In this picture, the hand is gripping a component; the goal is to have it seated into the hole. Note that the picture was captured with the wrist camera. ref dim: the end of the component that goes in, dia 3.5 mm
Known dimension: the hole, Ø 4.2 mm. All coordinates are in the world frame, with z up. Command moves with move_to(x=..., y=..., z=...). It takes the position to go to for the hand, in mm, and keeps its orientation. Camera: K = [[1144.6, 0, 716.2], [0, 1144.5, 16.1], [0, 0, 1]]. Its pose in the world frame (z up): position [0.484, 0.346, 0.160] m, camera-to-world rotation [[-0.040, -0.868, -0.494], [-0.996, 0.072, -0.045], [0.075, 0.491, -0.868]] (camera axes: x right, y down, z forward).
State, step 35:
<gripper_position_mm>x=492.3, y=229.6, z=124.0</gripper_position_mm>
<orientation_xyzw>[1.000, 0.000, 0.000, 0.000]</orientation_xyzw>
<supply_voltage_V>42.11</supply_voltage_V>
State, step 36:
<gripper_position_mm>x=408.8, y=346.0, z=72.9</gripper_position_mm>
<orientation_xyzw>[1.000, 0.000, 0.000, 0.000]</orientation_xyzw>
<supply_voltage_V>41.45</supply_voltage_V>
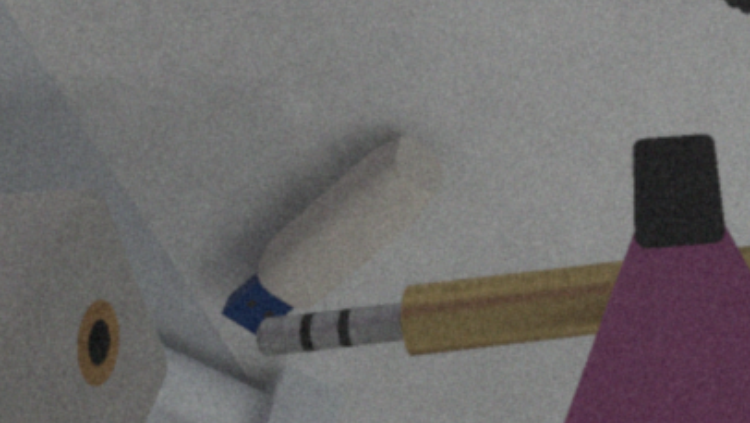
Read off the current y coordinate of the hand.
346.0 mm
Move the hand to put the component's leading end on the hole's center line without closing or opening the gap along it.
move_to(x=410.4, y=346.0, z=73.5)
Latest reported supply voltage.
41.45 V
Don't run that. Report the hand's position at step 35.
x=492.3, y=229.6, z=124.0
